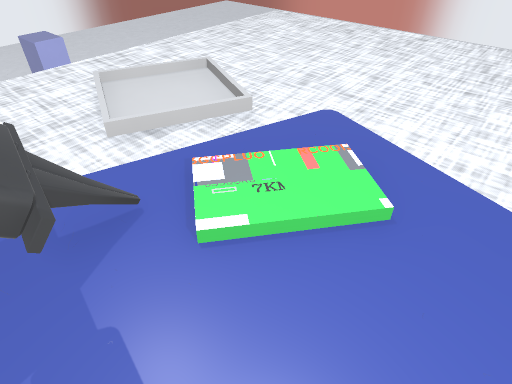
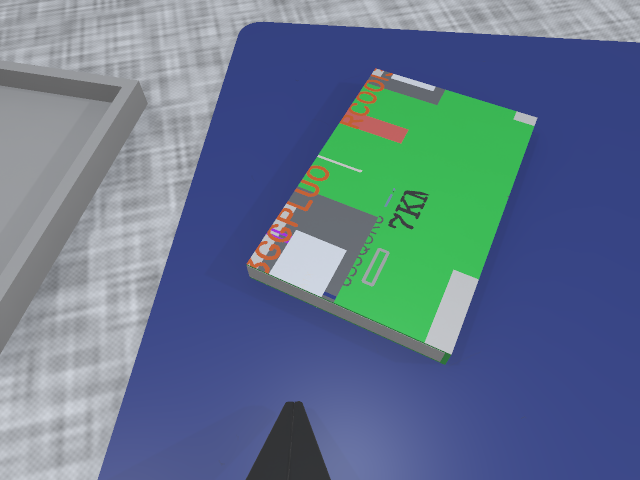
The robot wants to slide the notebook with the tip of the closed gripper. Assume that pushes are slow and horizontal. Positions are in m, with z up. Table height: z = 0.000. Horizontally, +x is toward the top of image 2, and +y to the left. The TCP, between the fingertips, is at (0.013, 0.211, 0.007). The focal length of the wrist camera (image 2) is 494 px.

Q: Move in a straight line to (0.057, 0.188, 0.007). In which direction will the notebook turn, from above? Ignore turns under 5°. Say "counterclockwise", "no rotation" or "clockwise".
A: no rotation

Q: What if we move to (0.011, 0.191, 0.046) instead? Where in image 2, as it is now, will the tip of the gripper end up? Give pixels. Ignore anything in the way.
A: (359, 377)
